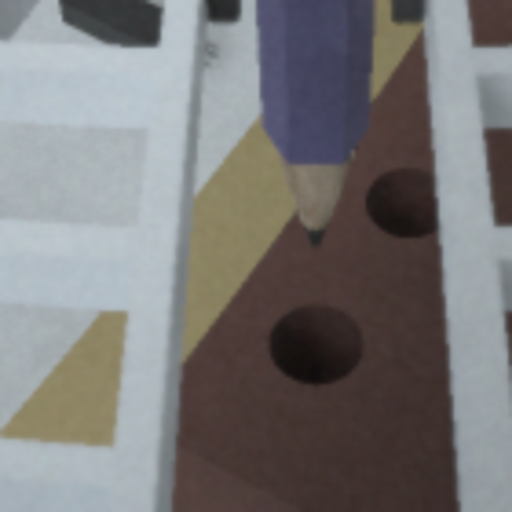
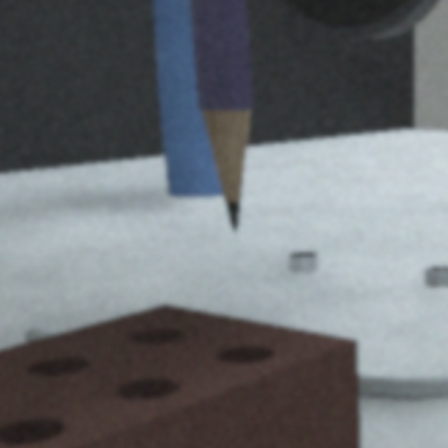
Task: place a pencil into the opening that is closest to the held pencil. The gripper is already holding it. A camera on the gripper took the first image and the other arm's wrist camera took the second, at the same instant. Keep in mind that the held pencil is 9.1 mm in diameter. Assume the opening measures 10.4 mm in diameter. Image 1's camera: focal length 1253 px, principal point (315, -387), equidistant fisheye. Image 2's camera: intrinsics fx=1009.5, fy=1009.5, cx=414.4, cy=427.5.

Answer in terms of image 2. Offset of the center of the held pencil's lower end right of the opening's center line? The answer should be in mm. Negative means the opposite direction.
0
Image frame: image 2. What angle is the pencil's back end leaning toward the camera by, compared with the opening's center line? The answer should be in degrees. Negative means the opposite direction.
0.0
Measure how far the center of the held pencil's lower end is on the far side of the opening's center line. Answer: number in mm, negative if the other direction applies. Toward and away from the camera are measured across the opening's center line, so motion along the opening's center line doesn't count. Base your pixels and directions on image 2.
0
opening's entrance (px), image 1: (316, 344)
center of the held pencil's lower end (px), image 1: (315, 243)
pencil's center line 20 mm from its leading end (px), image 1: (315, 124)
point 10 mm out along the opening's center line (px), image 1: (316, 302)
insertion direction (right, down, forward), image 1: [0.00, 0.87, 0.50]
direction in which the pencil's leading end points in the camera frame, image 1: [0.00, 0.87, 0.50]
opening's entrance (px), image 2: (244, 354)
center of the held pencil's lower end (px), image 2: (235, 230)
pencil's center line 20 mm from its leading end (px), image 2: (225, 106)
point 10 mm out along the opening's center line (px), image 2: (240, 299)
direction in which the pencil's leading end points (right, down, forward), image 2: [0.01, 0.93, 0.36]
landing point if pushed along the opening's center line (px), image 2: (244, 355)
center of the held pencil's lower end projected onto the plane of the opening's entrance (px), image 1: (315, 342)
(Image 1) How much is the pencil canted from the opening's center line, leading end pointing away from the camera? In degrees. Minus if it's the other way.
0.0
